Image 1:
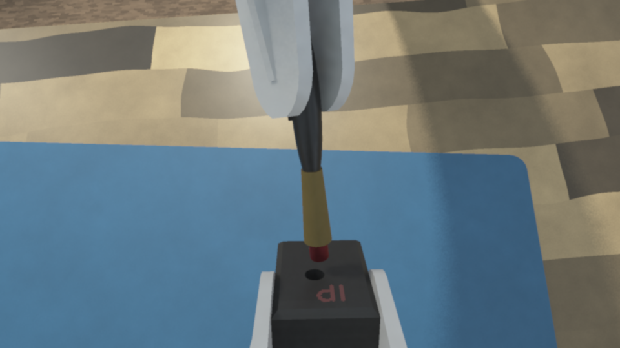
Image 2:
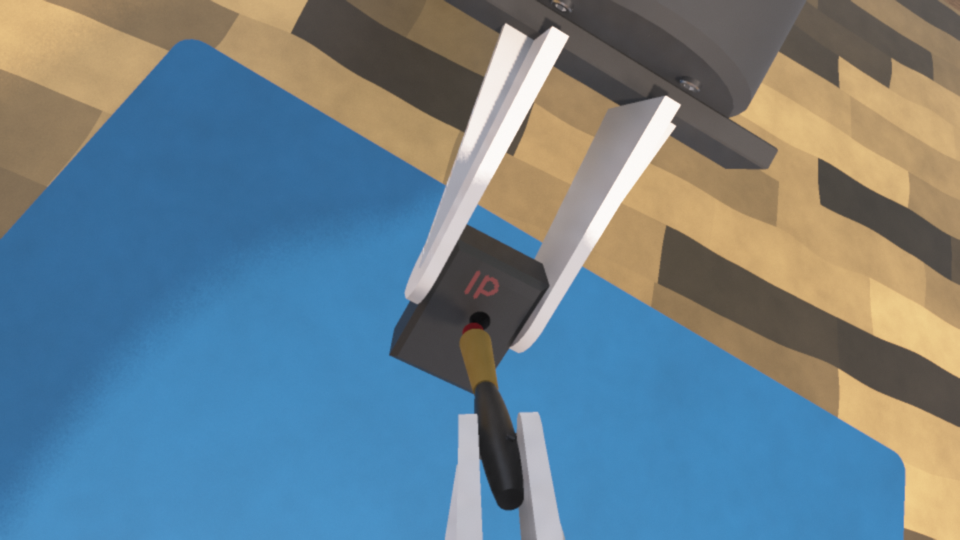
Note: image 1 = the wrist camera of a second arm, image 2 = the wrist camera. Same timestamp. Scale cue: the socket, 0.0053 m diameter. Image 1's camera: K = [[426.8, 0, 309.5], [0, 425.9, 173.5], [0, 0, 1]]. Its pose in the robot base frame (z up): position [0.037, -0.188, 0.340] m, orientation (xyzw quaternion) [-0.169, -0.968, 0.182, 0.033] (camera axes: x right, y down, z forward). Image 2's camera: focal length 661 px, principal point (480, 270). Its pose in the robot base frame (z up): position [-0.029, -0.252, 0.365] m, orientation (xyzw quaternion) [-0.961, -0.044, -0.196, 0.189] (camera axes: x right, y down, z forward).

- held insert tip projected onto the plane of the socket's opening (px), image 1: (319, 271)

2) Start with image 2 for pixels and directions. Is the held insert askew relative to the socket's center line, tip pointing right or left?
left

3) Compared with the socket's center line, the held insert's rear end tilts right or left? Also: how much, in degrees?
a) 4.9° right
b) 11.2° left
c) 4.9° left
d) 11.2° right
a
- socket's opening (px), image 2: (479, 321)
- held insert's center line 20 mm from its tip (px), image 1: (313, 188)
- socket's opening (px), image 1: (314, 274)
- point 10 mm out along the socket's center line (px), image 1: (314, 241)

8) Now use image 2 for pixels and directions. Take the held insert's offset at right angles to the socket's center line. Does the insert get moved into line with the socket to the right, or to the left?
right

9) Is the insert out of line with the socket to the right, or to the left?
left
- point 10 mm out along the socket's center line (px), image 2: (481, 341)
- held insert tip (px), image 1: (319, 257)
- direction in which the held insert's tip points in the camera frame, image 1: [0.08, 0.92, 0.38]

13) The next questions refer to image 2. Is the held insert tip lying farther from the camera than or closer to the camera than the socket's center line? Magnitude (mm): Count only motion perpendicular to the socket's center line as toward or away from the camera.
0.4 mm farther

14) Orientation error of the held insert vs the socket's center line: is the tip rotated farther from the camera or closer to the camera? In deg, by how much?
0.5° closer
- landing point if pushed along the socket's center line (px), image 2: (472, 322)
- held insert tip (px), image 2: (472, 331)
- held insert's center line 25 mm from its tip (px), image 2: (485, 390)
